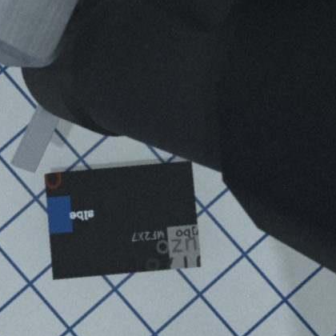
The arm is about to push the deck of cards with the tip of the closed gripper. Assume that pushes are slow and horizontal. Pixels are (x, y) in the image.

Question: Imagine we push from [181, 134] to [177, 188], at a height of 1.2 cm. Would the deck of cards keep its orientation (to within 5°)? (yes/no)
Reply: no
